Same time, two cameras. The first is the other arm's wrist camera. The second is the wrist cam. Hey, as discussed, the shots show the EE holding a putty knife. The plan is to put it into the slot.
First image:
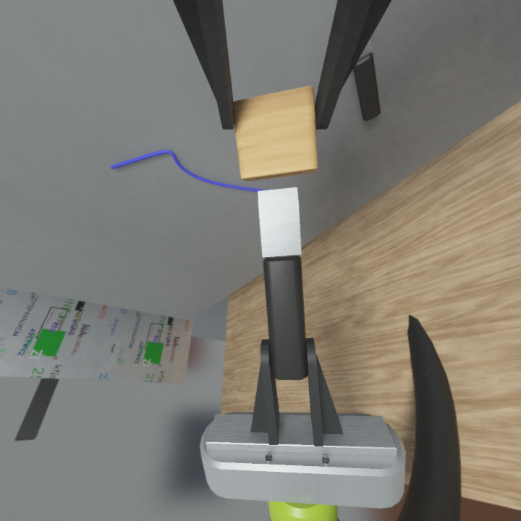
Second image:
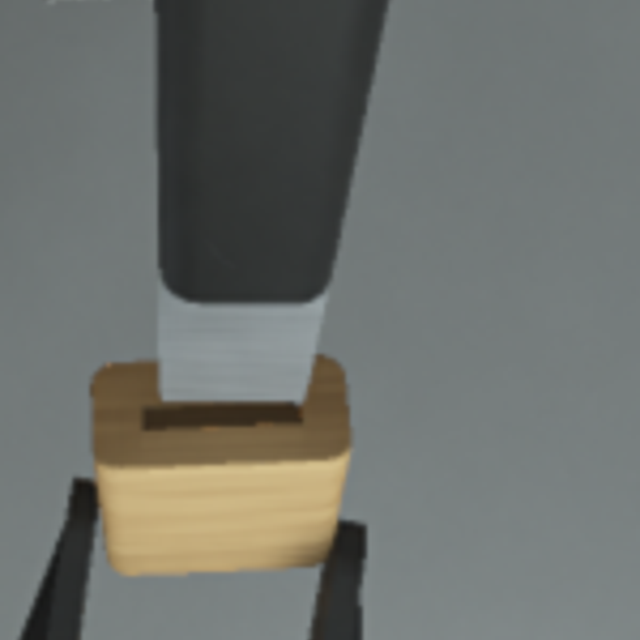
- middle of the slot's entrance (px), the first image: (278, 175)
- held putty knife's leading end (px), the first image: (277, 189)
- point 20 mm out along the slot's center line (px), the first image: (282, 212)
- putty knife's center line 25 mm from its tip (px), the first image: (280, 235)
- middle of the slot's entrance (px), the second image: (222, 414)
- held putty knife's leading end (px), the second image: (232, 399)
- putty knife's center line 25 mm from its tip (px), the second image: (240, 312)
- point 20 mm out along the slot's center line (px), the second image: (224, 336)
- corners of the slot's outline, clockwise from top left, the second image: (142, 406), (300, 400), (302, 422), (143, 428)
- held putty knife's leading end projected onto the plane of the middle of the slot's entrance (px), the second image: (231, 426)
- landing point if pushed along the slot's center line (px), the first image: (276, 175)
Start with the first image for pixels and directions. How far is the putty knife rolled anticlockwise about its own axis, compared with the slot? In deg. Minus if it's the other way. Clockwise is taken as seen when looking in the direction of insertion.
-2.9
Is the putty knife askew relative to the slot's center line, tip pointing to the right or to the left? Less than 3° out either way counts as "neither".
neither
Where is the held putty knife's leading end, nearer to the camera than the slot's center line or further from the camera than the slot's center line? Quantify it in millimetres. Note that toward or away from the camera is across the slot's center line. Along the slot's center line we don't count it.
nearer, 2.0 mm
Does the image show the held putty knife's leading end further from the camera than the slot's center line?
no
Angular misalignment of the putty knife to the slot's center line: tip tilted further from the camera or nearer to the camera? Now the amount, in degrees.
further, 6.5°
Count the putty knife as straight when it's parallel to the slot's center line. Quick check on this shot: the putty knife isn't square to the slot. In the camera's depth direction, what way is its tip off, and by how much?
Away from the camera, 6.5°
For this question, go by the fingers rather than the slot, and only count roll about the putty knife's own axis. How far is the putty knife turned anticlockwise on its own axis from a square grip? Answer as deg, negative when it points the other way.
-0.1
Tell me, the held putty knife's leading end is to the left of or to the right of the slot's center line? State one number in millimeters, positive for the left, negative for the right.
1.5
